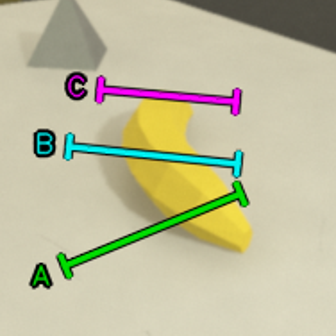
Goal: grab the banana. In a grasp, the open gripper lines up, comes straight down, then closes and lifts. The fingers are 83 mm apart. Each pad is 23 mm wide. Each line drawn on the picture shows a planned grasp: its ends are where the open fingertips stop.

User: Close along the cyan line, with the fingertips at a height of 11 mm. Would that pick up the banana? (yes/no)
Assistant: yes
